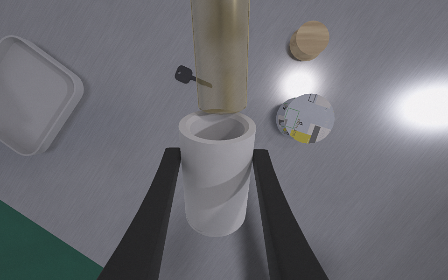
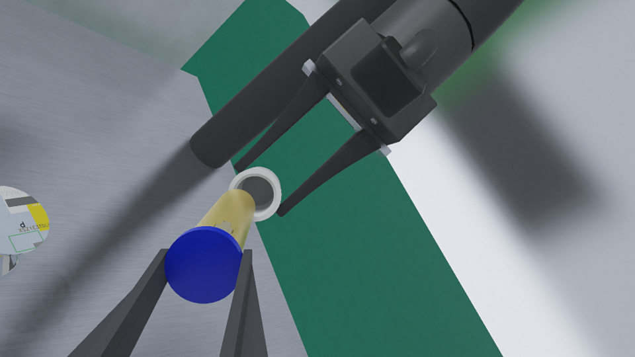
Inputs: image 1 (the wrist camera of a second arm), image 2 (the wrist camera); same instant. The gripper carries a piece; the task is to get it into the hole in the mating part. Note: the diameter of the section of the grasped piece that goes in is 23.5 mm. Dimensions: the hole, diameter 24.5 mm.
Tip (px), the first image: (222, 106)
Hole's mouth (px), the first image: (217, 124)
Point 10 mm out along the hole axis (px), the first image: (217, 102)
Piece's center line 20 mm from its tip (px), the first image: (221, 64)
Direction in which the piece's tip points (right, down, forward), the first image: [0.02, 0.89, 0.46]
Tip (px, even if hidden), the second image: (236, 207)
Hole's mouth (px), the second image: (254, 195)
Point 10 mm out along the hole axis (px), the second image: (253, 196)
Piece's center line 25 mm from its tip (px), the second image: (232, 215)
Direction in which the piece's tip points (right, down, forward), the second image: [-0.08, -0.12, 0.99]
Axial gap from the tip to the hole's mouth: 2.9 mm
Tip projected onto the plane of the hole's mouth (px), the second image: (237, 206)
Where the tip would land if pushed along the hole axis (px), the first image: (222, 112)
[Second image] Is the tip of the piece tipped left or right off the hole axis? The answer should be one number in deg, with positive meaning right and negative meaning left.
1
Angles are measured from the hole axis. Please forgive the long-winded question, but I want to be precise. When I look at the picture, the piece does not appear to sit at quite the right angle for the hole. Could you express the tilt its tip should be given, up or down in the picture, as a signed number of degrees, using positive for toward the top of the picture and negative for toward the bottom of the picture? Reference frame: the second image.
-4°
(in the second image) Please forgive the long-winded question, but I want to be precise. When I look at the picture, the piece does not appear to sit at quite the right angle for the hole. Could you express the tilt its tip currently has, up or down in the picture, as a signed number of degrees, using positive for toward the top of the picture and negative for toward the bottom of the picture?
+4°
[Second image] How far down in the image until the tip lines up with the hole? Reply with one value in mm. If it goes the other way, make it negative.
-7.2
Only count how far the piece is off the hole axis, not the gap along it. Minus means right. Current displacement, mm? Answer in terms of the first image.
-2.1 mm
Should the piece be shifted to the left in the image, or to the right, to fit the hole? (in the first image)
It should be shifted to the left.
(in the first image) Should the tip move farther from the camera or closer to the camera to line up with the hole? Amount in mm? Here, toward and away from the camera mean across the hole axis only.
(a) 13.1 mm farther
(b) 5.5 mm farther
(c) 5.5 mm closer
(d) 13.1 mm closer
d
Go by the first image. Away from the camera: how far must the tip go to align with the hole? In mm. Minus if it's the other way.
-13.1
